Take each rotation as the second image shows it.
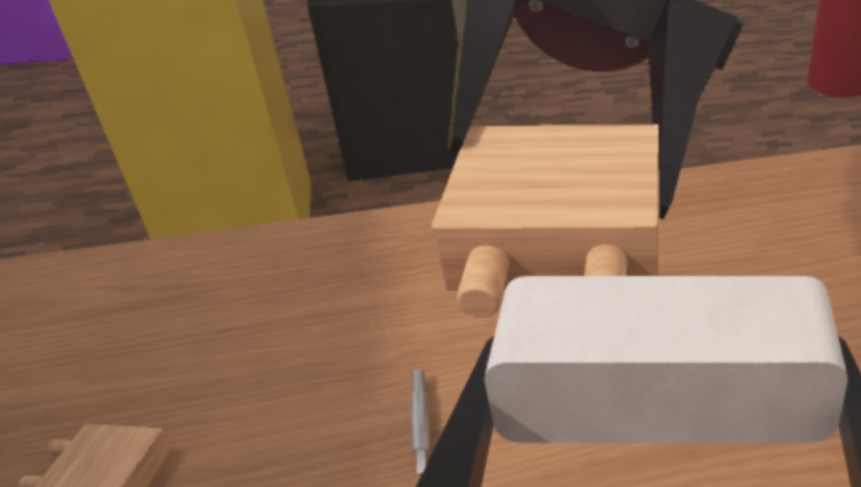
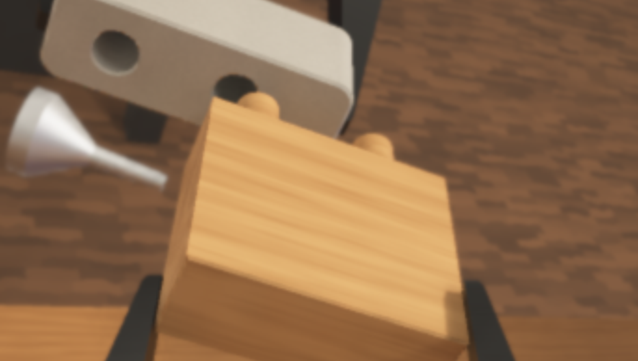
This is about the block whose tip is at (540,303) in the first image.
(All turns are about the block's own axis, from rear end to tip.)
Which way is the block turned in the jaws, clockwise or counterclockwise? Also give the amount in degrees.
22 deg clockwise
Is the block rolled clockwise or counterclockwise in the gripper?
Clockwise
